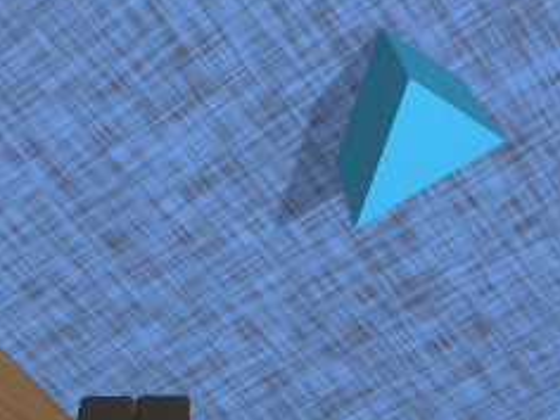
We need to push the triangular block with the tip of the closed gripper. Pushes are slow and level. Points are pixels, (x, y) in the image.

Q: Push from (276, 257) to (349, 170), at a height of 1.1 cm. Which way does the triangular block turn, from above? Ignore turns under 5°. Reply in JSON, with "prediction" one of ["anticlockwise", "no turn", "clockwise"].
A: {"prediction": "no turn"}
